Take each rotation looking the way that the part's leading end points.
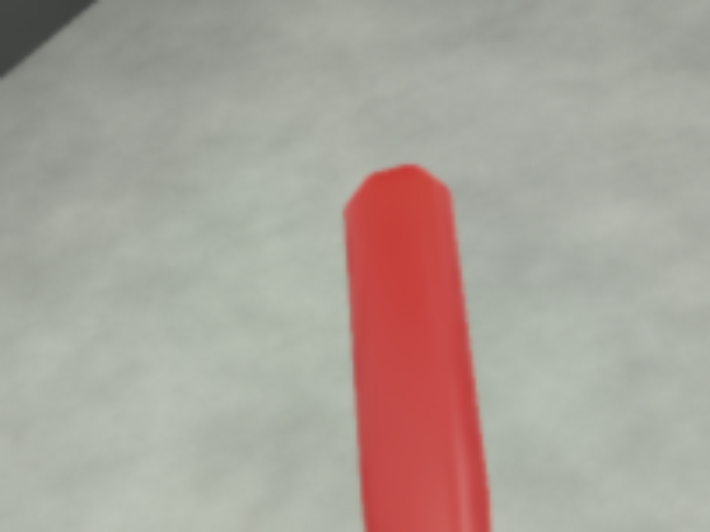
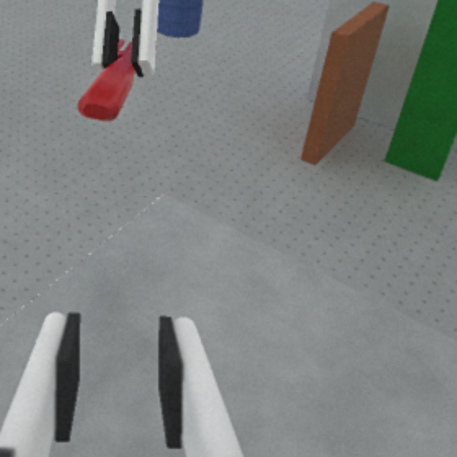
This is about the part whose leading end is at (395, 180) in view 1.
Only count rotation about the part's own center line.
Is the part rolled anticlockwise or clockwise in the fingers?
anticlockwise

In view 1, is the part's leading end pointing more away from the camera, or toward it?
away
